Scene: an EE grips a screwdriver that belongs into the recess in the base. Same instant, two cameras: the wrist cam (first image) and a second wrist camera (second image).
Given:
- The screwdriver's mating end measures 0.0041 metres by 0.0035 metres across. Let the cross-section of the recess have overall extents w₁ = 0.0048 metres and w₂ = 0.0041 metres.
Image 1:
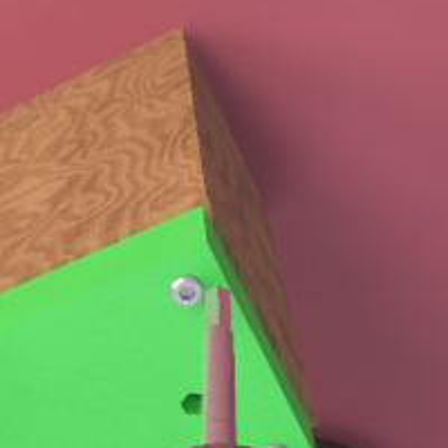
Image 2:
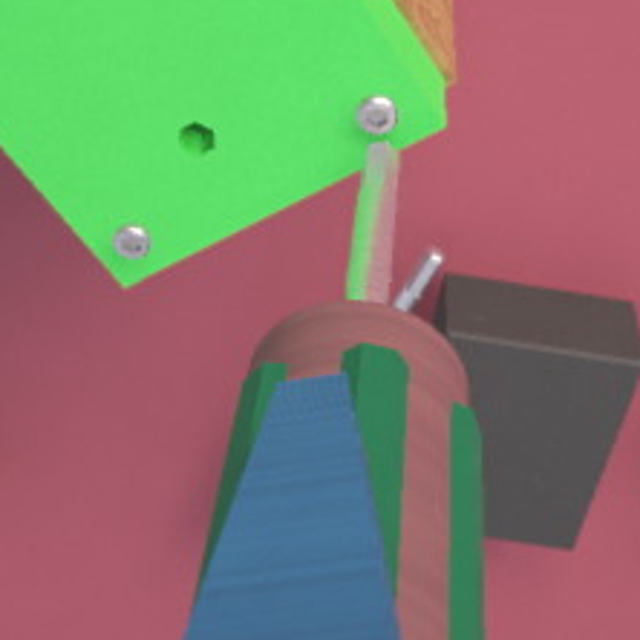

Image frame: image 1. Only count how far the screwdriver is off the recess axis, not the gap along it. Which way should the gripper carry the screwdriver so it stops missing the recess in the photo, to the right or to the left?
It should carry it to the left.

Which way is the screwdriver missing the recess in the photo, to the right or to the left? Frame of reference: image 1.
It's missing it to the right.

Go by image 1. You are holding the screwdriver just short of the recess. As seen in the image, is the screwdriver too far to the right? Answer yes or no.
Yes

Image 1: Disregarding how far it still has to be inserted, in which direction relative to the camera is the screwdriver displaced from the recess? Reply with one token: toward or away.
toward

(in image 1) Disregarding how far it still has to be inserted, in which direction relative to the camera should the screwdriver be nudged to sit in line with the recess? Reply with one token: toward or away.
away

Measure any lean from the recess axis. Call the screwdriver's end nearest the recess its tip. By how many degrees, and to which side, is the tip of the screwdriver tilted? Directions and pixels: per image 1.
4° to the right

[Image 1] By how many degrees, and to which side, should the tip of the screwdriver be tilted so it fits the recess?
4° to the left

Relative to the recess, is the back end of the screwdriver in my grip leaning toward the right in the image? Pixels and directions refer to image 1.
No

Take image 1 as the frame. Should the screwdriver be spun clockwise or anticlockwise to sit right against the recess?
anticlockwise
